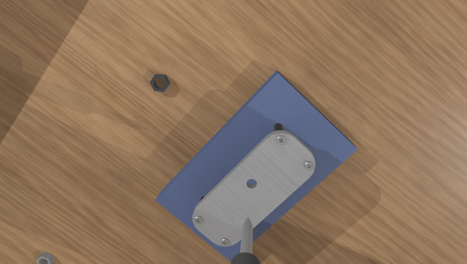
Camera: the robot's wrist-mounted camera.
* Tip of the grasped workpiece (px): x=247, y=217
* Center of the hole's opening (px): x=251, y=183
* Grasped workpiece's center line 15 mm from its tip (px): x=247, y=236
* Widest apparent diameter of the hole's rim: 11 px
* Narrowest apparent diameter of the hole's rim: 10 px
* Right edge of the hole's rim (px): x=256, y=184
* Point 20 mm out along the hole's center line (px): x=250, y=202
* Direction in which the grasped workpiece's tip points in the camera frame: [0.06, -0.29, 0.96]
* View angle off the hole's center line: 26°
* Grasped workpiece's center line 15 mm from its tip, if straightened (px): x=247, y=236
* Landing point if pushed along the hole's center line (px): x=249, y=195
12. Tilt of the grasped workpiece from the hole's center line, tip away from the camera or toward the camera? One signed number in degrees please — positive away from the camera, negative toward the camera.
0
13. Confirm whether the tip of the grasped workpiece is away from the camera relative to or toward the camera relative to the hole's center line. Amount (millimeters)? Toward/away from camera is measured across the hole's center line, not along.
Away, 6.8 mm
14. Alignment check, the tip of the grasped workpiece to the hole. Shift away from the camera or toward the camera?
Toward
